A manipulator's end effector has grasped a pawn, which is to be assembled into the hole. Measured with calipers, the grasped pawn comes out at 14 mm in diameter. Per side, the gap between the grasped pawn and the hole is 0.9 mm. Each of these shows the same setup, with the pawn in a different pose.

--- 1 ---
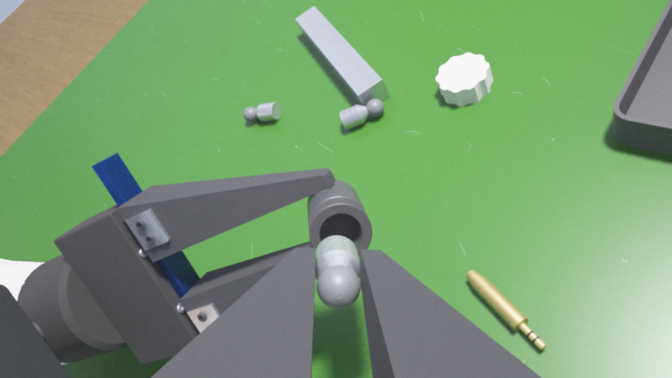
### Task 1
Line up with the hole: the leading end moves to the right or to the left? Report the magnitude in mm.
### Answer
3.2 mm right
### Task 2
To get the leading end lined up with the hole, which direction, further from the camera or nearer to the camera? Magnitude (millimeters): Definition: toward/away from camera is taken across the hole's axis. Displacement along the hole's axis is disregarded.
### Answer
0.5 mm nearer
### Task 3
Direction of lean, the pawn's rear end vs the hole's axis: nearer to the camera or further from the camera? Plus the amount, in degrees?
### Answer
0 degrees
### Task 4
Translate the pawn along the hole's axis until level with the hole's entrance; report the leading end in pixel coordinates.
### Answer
(332, 237)

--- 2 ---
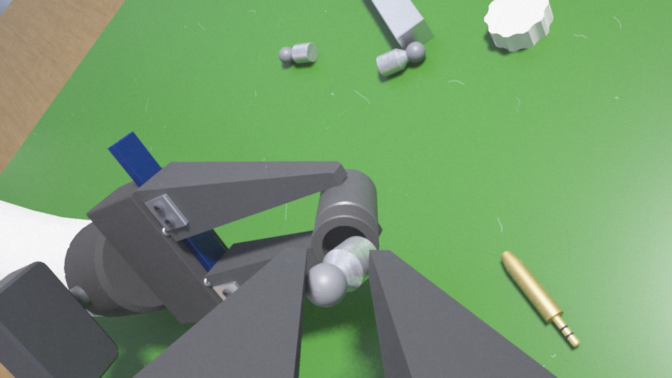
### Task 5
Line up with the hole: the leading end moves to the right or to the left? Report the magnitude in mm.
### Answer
5.1 mm left
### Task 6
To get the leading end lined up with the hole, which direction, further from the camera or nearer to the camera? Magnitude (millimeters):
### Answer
0.2 mm nearer
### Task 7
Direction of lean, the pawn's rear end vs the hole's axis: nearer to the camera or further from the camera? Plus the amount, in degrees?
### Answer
10 degrees nearer
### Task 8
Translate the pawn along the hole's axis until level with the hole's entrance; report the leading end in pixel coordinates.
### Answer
(360, 247)

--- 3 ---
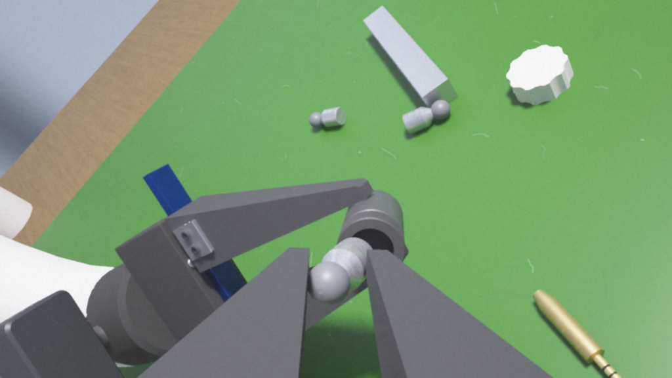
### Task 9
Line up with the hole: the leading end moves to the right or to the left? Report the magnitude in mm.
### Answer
4.6 mm right
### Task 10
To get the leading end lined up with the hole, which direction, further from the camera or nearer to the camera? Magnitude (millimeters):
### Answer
1.9 mm nearer
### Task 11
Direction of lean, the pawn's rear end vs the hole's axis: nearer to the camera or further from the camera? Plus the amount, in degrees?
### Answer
0 degrees
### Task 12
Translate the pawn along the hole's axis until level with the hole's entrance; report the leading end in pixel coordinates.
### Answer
(356, 253)

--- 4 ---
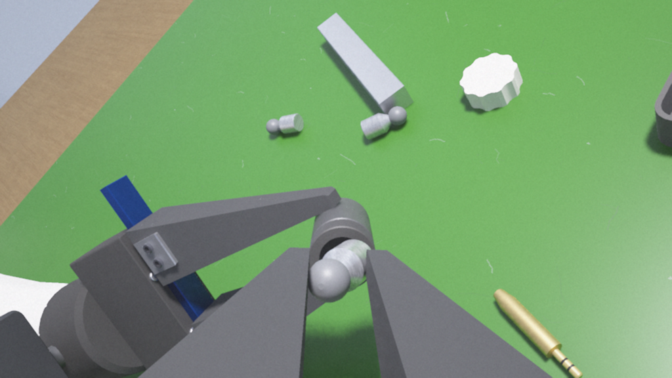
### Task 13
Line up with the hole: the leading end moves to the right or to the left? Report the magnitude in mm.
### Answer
4.2 mm left
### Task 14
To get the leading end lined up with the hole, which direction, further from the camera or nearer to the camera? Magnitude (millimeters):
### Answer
1.2 mm further
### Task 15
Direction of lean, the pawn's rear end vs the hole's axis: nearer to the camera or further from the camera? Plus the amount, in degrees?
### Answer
7 degrees nearer
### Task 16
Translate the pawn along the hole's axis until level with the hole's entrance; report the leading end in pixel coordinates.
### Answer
(354, 255)

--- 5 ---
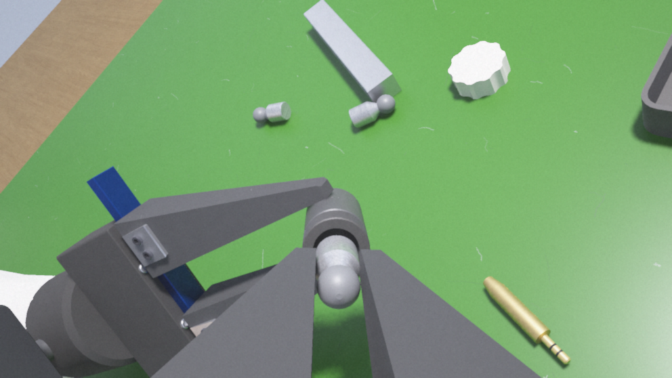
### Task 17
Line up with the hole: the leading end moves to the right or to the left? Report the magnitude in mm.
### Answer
0.0 mm
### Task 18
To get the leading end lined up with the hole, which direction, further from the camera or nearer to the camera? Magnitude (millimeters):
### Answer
0.0 mm
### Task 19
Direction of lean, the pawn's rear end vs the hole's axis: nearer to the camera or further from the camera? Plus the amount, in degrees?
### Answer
0 degrees
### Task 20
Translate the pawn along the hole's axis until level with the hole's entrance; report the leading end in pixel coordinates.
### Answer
(336, 250)

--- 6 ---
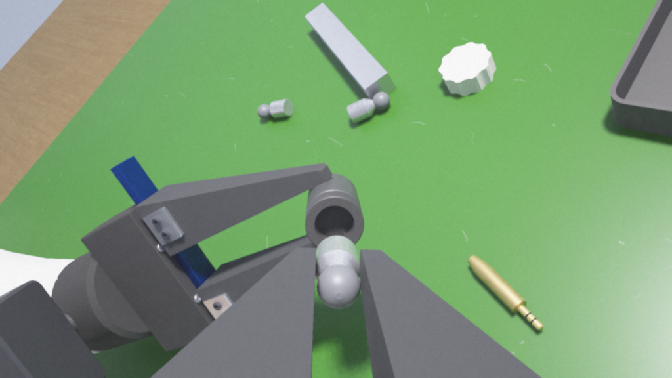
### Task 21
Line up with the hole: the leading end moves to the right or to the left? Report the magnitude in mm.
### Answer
0.0 mm
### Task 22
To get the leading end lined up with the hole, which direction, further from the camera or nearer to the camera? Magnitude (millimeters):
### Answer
0.1 mm nearer
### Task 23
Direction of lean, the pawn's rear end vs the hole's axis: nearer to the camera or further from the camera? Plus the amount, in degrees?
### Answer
0 degrees
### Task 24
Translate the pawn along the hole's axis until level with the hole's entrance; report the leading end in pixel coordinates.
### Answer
(334, 225)

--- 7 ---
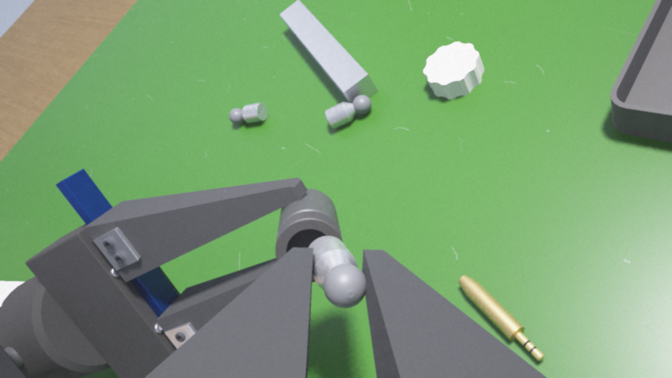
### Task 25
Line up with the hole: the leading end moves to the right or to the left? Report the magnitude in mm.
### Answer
5.4 mm left
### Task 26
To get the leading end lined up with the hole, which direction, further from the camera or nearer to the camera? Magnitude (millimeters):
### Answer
0.5 mm nearer
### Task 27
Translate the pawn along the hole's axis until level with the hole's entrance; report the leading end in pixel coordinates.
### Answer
(325, 251)
